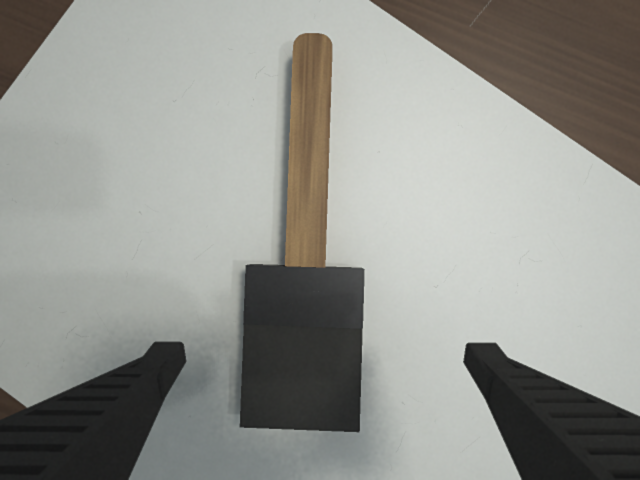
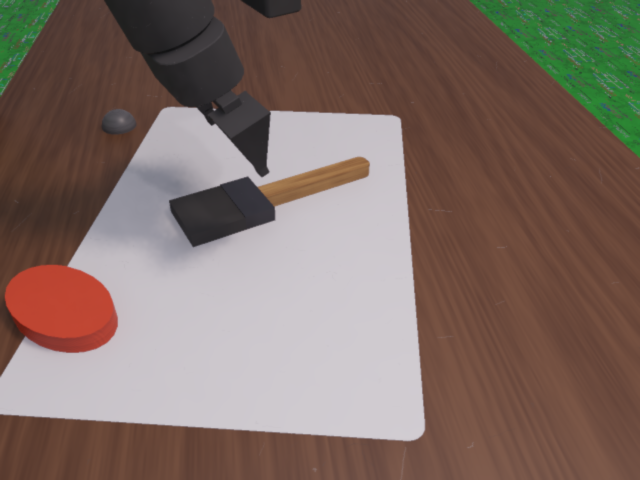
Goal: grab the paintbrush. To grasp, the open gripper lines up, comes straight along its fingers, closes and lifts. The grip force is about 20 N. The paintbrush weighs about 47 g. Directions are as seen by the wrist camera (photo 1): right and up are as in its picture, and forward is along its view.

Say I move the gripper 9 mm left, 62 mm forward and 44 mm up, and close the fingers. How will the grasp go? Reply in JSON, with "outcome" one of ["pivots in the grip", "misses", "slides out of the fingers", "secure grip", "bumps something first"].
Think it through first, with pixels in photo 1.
Open fingertips: (218, 212) and (387, 212)
Their height above the table: 6 mm
Way in: clear.
The fingers overlap it by 7 mm from their tips.
Width at the pads: 17 mm
Once gripped, the pads press on it head-on.
Weight: about 47 g
Center of mass: (305, 271)
The pads can hold that.
Answer: {"outcome": "secure grip"}

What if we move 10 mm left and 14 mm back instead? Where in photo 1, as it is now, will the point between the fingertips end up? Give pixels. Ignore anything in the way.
(282, 371)

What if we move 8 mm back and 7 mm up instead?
(324, 334)

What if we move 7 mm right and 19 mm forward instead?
(343, 333)

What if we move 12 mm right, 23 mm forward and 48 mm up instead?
(357, 192)

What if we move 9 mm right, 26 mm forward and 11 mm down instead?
(347, 358)

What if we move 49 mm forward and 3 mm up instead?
(322, 307)
